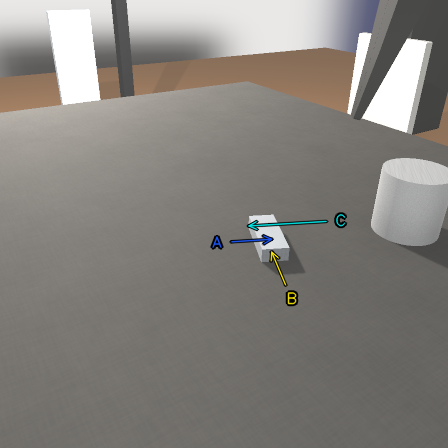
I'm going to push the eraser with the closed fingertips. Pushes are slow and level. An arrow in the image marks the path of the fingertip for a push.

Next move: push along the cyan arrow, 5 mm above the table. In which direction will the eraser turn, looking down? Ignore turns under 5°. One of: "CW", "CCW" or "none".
CCW

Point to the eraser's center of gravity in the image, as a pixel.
(267, 237)
